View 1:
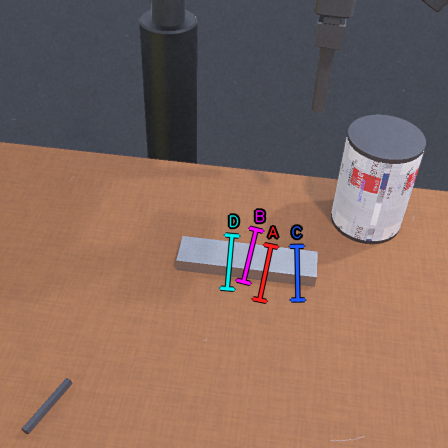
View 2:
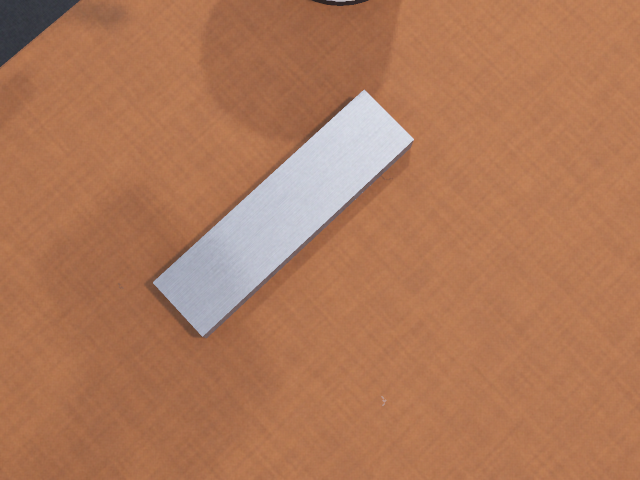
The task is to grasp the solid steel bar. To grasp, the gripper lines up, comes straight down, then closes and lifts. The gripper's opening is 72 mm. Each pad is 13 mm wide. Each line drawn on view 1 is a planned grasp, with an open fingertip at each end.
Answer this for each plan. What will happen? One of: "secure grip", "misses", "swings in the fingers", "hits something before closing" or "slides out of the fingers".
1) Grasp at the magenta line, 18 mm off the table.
misses
